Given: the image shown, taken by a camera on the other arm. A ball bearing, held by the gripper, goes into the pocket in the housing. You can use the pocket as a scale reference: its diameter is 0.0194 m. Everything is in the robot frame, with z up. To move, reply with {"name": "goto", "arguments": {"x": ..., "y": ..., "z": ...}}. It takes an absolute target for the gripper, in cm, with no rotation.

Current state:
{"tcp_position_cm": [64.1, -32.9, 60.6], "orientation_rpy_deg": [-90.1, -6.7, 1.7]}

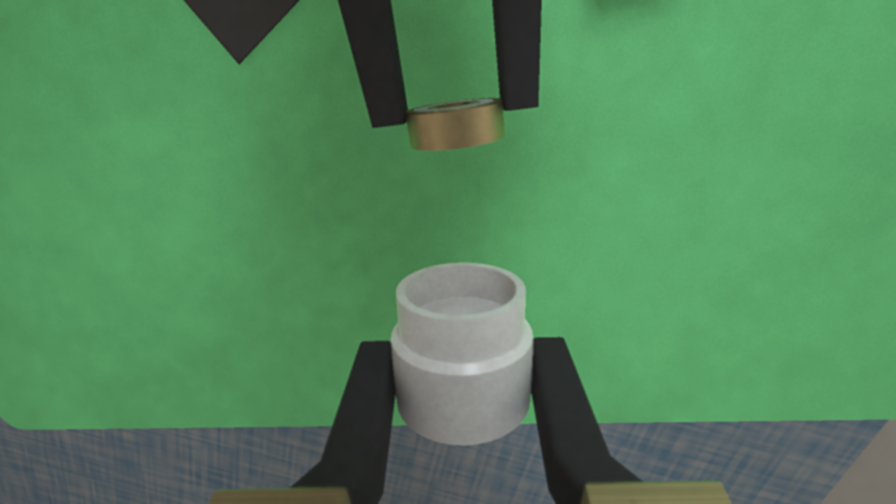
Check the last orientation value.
[-90.1, -6.7, 1.7]
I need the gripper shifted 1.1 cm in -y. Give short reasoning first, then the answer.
Now at [64.1, -32.9, 60.6]
Move by [0.0, -1.1, 0.0]
x: 64.1 + 0.0 = 64.1
y: -32.9 - 1.1 = -34.0
z: 60.6 + 0.0 = 60.6
=> {"name": "goto", "arguments": {"x": 64.1, "y": -34.0, "z": 60.6}}
